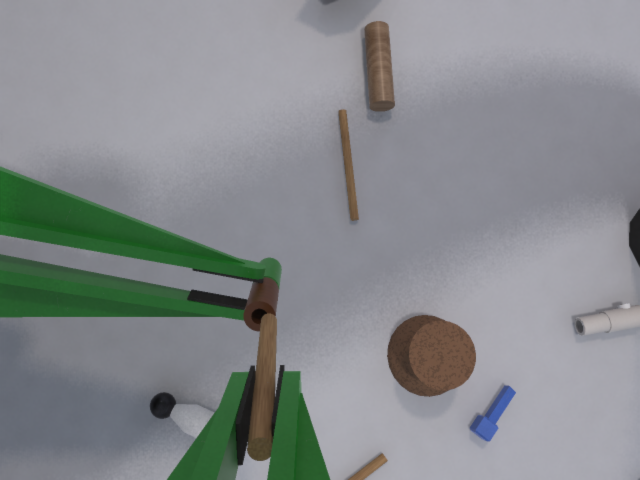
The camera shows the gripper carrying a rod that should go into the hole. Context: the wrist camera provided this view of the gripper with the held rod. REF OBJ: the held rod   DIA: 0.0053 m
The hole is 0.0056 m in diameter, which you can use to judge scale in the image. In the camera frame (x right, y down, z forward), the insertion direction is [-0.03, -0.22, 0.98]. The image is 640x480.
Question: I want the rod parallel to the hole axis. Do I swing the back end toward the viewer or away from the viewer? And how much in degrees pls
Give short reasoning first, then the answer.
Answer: Tip at [269, 321]
50 mm back along its center line: [264, 394]
If it were straight, that would be at [257, 395]
The difference has a component of 2.6 px toward the viewer
At about 3.81 px/mm, that's 2.6 / 3.81 = 0.7 mm
Its back end leans asin(0.7 / 50) = 1° that way, so its tip points away from the viewer
=> Away, 1 deg
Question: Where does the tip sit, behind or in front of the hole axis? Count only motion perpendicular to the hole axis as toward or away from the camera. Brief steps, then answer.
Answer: Tip at [269, 321], hole at [259, 316]
Gap along the axis ≈ 6.6 mm
Pushed straight in, it lands at [270, 314]
Its miss has a component of 4.1 px toward the viewer
Scale that way ≈ 2.78 px/mm
Offset = 4.1 / 2.78 = 1.5 mm
=> In front
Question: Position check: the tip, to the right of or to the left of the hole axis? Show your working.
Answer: Tip at [269, 321], hole at [259, 316]
Gap along the axis ≈ 6.6 mm
Pushed straight in, it lands at [270, 314]
Its miss has a component of 10.1 px to the right
Scale that way ≈ 2.95 px/mm
Offset = 10.1 / 2.95 = 3.4 mm
=> Right
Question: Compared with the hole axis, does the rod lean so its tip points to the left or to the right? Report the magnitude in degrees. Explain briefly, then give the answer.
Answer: Tip at [269, 321]
50 mm back along its center line: [264, 394]
If it were straight, that would be at [257, 395]
The difference has a component of 6.7 px to the right
At about 4.16 px/mm, that's 6.7 / 4.16 = 1.6 mm
Its back end leans asin(1.6 / 50) = 2° that way, so its tip points to the left
=> Left, 2 deg
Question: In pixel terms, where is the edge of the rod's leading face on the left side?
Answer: [261, 319]
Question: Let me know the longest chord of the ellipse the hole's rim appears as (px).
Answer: 17 px
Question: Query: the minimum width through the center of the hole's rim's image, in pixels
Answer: 15 px
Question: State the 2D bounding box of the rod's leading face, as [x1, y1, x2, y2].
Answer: [261, 313, 277, 328]
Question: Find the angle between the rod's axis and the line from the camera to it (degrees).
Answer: 20 deg
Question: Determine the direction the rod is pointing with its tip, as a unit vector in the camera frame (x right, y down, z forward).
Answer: [-0.07, -0.21, 0.98]
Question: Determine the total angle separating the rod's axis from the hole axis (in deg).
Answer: 2 deg
